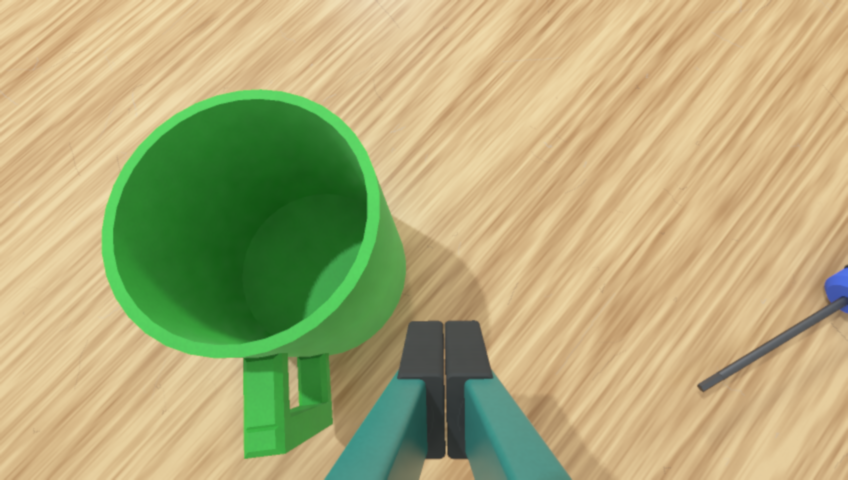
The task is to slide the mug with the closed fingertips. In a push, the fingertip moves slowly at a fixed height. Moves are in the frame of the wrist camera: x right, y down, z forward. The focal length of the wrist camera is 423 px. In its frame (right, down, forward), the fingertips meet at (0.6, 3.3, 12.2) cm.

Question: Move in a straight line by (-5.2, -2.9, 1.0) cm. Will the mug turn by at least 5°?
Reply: No

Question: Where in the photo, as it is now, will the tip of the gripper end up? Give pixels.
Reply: (275, 252)

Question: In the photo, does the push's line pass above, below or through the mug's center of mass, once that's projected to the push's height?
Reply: Through it

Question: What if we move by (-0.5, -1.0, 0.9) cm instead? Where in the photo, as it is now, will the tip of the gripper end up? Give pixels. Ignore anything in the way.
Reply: (427, 312)

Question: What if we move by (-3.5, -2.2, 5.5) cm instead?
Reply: (355, 264)

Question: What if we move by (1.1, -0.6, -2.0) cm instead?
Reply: (495, 349)

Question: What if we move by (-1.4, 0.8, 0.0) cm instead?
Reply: (397, 381)

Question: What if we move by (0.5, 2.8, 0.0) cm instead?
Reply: (463, 448)

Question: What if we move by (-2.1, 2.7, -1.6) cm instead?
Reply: (365, 478)

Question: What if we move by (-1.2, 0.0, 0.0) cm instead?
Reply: (402, 352)
